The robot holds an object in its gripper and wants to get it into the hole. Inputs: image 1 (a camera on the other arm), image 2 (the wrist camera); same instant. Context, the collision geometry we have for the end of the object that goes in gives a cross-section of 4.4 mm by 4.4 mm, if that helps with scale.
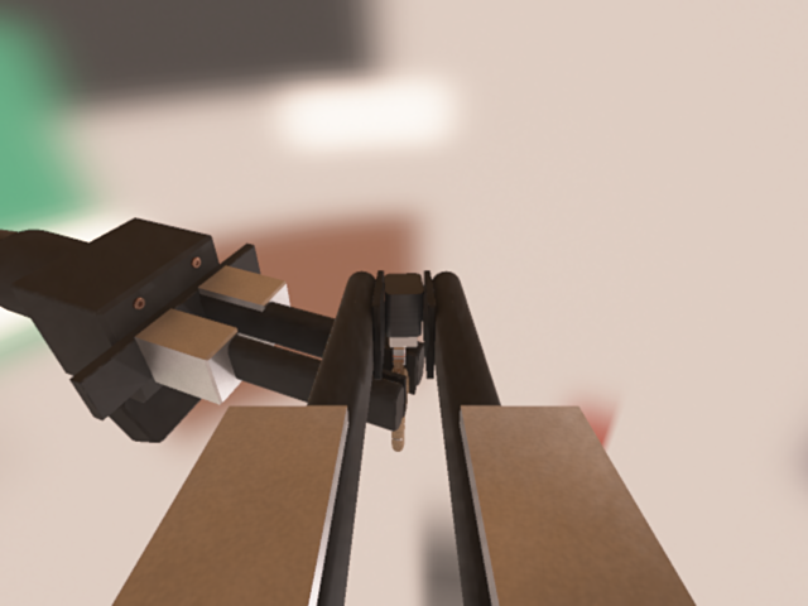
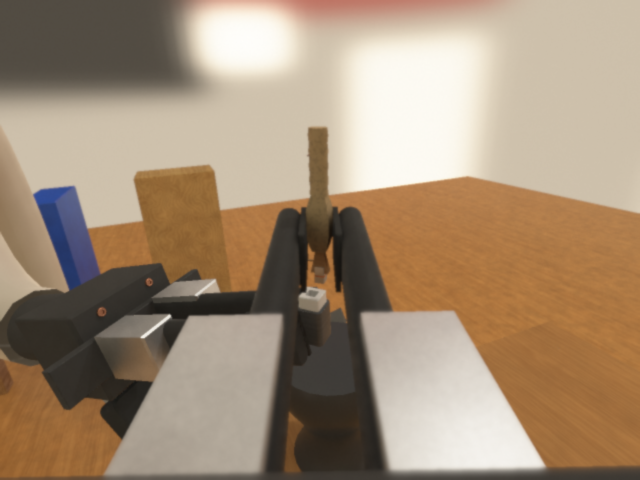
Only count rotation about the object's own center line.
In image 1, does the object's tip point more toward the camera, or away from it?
toward
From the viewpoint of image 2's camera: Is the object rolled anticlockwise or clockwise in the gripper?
clockwise
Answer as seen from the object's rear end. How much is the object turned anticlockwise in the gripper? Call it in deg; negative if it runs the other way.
-17.9
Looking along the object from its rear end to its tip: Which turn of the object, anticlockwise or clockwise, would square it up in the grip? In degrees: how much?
anticlockwise, 17.9°
